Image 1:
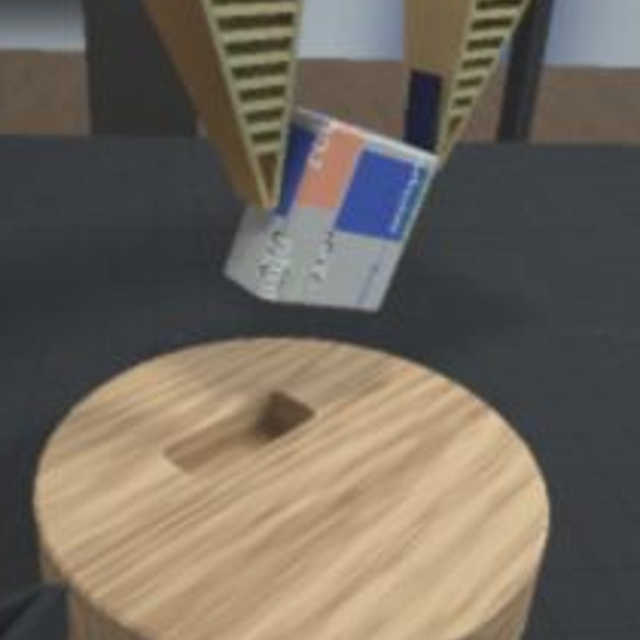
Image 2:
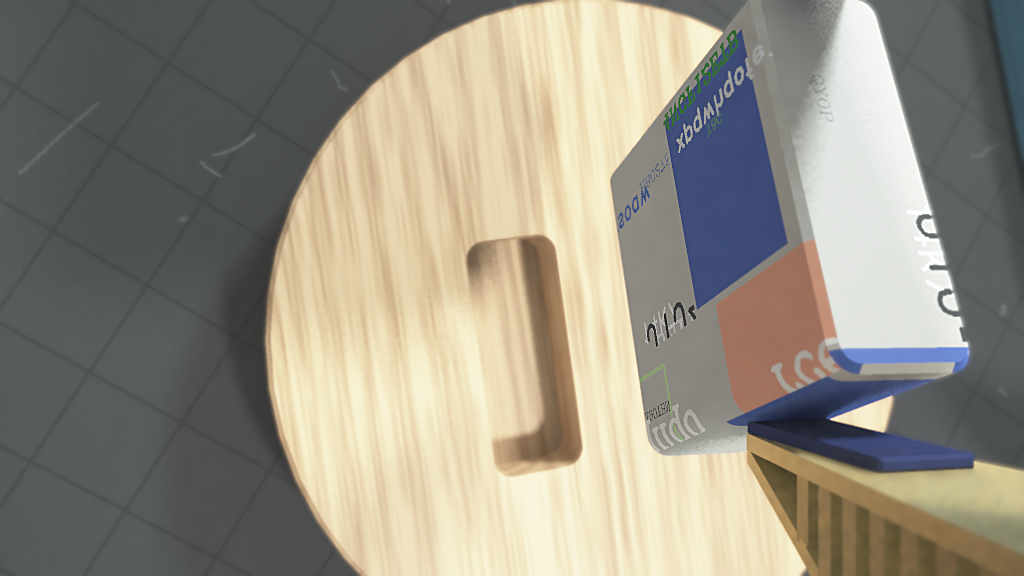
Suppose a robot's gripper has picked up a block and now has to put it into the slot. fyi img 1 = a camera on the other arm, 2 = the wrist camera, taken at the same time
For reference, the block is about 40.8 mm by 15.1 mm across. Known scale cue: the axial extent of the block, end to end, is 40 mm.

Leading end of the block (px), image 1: (303,293)
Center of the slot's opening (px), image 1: (242,432)
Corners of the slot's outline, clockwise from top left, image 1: (156,452), (276,388), (321,413), (202,484)
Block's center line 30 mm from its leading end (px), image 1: (349,172)
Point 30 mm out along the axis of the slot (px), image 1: (245,330)
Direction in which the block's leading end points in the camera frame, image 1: [-0.35, 0.90, 0.25]
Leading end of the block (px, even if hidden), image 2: (676,305)
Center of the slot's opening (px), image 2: (525,355)
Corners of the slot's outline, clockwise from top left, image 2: (463,243), (553,231), (585,462), (496,480)
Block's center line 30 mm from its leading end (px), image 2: (801,208)
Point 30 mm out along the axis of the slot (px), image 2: (579,368)
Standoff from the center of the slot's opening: 42 mm
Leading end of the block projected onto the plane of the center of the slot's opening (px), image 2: (578,303)
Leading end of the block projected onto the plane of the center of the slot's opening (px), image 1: (294,439)
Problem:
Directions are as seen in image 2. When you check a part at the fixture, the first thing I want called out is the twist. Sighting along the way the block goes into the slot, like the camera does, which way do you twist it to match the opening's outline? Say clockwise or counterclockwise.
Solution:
counterclockwise
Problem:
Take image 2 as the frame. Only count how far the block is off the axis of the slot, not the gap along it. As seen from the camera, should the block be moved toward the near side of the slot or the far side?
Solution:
near
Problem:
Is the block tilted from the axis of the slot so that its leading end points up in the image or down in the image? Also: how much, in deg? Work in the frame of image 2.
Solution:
Down, 20.5 degrees
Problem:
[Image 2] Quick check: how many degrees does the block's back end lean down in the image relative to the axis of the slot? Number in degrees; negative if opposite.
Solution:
-20.5
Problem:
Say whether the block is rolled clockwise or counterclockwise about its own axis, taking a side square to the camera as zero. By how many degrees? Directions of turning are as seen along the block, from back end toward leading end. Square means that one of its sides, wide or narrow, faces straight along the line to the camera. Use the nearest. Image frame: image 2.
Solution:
Clockwise, 33.6 degrees
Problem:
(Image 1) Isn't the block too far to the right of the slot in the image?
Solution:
Yes
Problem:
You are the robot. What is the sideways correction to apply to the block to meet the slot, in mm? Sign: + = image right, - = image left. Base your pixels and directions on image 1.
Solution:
-13 mm
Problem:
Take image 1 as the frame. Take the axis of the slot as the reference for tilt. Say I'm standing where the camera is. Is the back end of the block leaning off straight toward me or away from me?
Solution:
Away
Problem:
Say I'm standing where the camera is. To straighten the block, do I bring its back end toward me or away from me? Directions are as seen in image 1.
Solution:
Toward
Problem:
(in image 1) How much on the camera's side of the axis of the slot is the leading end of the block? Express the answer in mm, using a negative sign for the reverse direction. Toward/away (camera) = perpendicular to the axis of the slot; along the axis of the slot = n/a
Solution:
2
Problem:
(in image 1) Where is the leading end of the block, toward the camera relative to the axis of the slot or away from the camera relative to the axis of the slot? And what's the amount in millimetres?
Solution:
Toward, 2 mm
